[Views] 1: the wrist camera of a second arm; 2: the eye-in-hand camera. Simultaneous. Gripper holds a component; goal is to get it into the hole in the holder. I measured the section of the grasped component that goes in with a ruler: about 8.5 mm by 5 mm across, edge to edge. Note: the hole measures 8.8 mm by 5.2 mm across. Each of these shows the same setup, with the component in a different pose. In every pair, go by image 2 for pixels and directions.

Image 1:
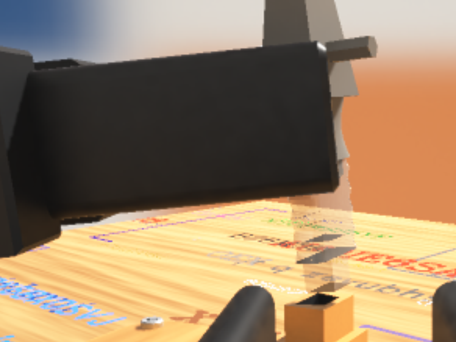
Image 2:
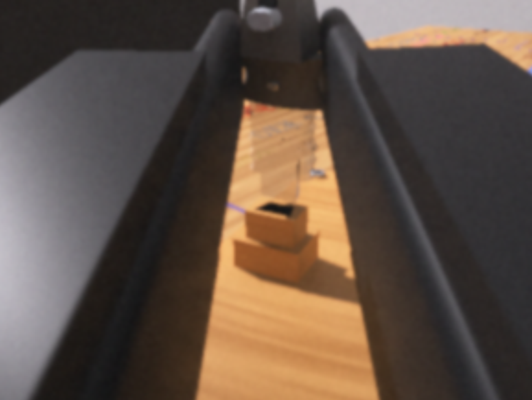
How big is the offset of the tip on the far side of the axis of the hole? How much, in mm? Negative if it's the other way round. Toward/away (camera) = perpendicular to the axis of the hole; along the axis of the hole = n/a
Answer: +2.1
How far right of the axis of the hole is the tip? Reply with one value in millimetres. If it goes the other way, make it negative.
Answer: +1.4
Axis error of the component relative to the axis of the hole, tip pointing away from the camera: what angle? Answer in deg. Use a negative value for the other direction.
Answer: +5
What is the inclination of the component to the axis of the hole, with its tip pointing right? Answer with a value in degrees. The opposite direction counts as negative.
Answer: +1
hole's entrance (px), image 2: (276, 208)
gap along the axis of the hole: 2.6 mm

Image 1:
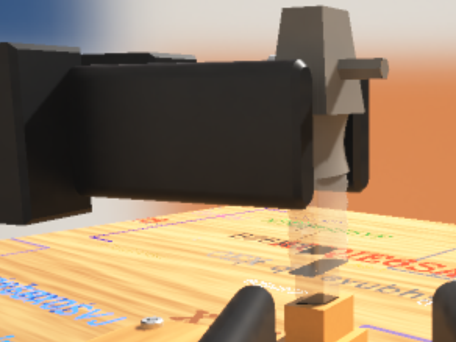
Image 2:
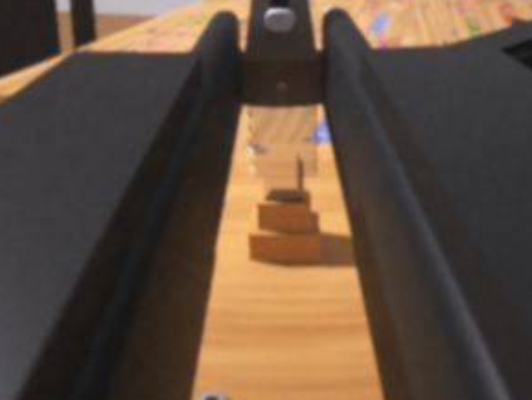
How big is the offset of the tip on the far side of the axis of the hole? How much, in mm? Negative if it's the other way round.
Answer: 0.0
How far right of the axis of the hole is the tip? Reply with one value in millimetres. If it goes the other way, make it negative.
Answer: 0.0
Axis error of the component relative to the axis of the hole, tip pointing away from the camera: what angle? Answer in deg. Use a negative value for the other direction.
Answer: 0
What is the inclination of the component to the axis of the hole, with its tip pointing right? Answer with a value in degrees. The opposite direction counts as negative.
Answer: 0
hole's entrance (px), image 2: (284, 194)
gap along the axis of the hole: 0.2 mm

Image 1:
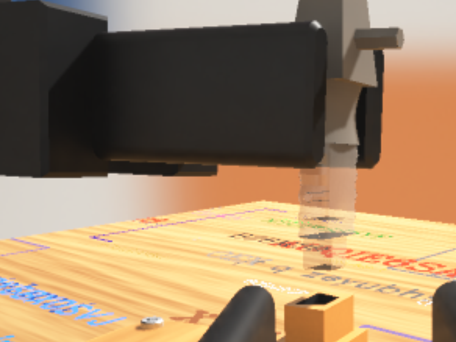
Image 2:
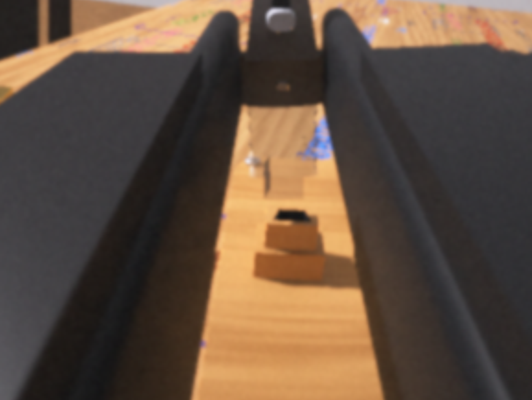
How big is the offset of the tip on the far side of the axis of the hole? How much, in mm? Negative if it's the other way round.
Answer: +0.1
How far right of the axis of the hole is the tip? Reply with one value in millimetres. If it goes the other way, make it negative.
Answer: -2.2
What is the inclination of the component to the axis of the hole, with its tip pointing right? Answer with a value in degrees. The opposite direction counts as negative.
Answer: +5
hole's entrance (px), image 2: (292, 215)
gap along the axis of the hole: 5.4 mm

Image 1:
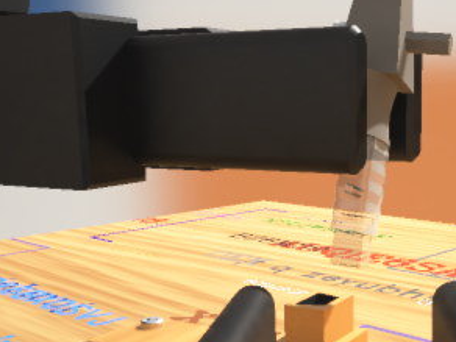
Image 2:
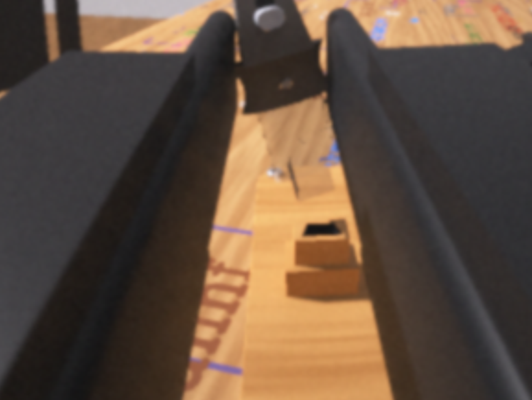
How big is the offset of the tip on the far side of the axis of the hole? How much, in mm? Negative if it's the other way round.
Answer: +5.4
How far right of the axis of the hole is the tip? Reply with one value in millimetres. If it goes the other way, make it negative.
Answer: -1.6
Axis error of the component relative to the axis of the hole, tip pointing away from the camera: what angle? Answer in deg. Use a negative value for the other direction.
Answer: -1
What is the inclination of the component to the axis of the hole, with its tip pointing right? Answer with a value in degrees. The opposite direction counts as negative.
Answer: +14
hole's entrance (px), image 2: (321, 229)
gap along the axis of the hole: 6.4 mm

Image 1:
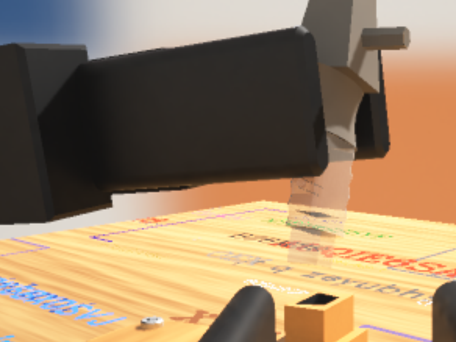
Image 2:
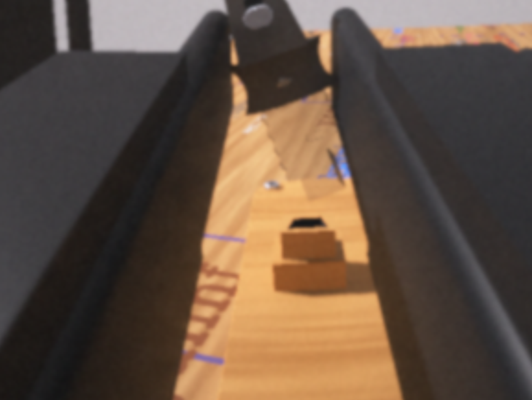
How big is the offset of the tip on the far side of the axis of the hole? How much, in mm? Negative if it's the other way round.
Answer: +1.0
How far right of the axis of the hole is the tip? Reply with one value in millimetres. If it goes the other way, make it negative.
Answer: +4.4
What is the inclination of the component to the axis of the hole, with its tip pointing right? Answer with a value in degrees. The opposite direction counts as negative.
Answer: +17
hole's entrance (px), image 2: (307, 222)
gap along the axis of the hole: 7.2 mm
